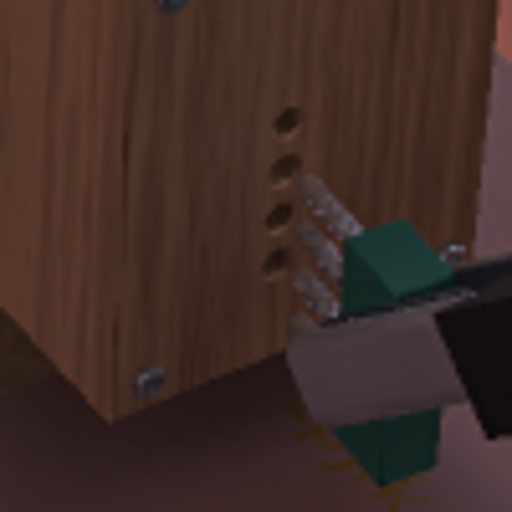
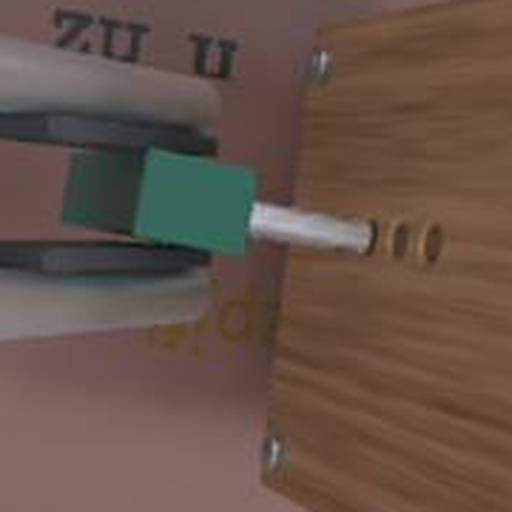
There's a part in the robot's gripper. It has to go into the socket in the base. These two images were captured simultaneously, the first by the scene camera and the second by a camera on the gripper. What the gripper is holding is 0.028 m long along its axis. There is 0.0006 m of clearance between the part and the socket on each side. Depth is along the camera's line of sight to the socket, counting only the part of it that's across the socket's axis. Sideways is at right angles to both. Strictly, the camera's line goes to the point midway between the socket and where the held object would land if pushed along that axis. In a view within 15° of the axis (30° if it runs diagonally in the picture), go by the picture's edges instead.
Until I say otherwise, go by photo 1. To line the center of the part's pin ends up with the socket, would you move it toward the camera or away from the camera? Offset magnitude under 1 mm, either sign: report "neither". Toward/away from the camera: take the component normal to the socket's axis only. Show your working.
Photo 1: leading end at (302,254), socket at (283,194)
Photo 2: leading end at (322,233), socket at (382,237)
Let g be the gap along the axis, d the offset away from photo 1's camera, and s the offset downward in photo 1
s ≈ 4.0 mm
In photo 1 it looks 7.1 mm out along the axis: 0.8 g + 0.6 d = 7.1
In photo 2 it looks 0.3 mm across the axis (down is positive): 0.6 d - 0.8 s = 0.3
Solving: g = 4.5 mm, d = 5.8 mm
=> Toward
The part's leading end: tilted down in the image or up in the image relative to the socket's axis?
Up
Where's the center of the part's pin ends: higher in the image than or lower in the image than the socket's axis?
Lower
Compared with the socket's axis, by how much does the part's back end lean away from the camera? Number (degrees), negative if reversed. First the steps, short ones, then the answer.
If it were straight, the part would be seen about 54° from end-on
It's seen about 52° from end-on
Its back end leans 54 - 52 = 2° toward the camera, so its leading end points away from the camera
=> -2
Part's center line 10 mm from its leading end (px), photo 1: (343,299)
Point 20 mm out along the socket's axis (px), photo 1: (373,281)
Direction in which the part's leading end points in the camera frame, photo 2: [0.91, 0.14, 0.39]
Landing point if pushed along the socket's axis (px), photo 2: (356,237)
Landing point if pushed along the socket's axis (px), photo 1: (282,234)
